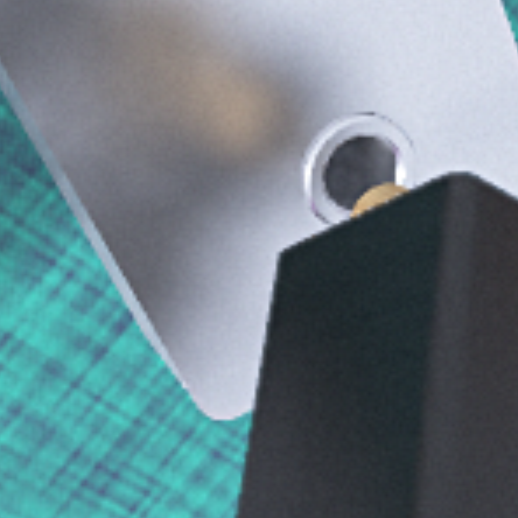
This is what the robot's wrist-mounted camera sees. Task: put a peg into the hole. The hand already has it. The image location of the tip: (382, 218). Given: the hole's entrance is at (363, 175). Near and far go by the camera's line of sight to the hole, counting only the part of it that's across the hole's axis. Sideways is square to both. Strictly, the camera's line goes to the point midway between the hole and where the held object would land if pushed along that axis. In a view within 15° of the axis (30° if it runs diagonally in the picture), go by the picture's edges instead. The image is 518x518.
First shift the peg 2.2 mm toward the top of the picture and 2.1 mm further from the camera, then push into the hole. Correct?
Yes. It's already straight, so go ahead.
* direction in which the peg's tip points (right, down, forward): [-0.54, -0.34, 0.77]
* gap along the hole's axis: 10.9 mm
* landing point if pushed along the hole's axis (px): (336, 181)
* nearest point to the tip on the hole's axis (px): (411, 210)
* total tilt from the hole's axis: 0°
